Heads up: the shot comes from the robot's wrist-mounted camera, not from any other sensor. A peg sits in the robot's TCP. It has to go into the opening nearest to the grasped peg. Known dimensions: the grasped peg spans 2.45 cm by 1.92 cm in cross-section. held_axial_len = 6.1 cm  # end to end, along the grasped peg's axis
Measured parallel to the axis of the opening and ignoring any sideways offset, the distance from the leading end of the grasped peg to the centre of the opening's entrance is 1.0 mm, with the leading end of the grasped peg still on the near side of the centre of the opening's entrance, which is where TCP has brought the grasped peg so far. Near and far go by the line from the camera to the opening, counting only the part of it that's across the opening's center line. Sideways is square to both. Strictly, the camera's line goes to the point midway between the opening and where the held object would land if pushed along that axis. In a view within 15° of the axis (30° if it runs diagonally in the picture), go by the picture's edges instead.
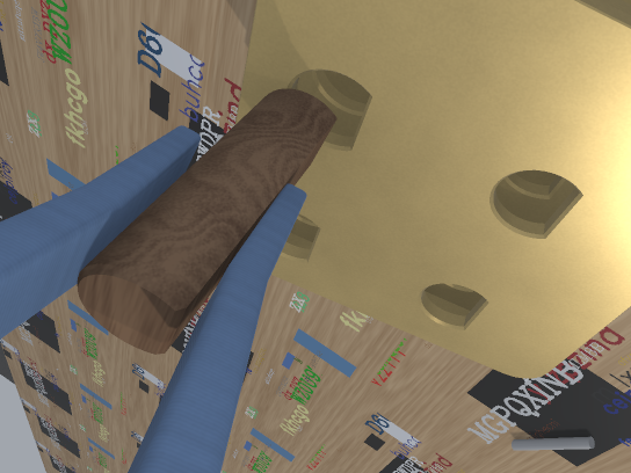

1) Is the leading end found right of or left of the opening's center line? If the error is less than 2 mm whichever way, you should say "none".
Left
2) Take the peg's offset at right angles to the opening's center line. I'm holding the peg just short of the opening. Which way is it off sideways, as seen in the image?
Left.
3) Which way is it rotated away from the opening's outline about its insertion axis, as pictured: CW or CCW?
CW
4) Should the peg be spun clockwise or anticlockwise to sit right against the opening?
anticlockwise
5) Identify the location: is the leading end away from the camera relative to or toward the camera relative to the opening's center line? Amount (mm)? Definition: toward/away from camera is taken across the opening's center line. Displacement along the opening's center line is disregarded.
9.5 mm away
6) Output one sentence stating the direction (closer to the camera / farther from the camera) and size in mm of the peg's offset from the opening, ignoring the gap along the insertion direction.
The peg is 9.5 mm farther from the camera.
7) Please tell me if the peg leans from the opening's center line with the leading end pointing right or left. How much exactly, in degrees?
4° right
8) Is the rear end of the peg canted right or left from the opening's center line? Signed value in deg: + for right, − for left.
-4
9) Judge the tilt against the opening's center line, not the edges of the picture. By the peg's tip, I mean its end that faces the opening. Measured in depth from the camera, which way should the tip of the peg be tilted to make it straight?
Toward the camera
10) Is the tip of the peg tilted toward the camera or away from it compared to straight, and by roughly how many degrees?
Away from the camera, 2°
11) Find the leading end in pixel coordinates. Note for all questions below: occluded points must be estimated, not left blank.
(303, 125)
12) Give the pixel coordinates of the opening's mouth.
(333, 112)
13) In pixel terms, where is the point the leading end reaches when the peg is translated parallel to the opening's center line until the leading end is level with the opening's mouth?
(304, 123)
